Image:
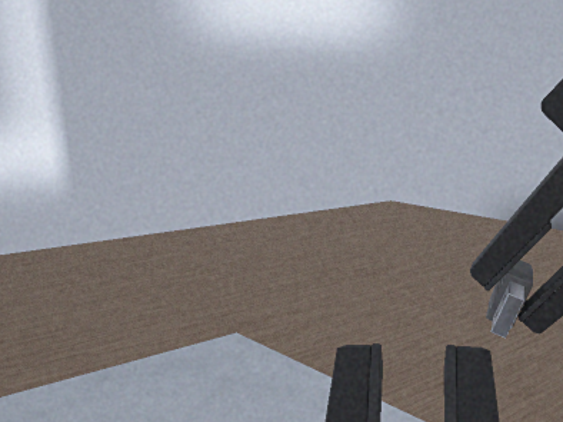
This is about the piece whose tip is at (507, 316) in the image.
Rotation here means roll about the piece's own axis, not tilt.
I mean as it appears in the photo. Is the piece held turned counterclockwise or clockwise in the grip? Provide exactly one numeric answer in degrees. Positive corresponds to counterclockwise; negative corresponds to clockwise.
20
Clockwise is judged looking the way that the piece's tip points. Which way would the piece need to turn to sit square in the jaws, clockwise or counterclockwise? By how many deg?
counterclockwise, 20°
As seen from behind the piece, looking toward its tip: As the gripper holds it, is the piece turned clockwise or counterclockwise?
clockwise
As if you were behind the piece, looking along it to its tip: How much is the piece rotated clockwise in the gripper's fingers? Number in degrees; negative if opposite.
20
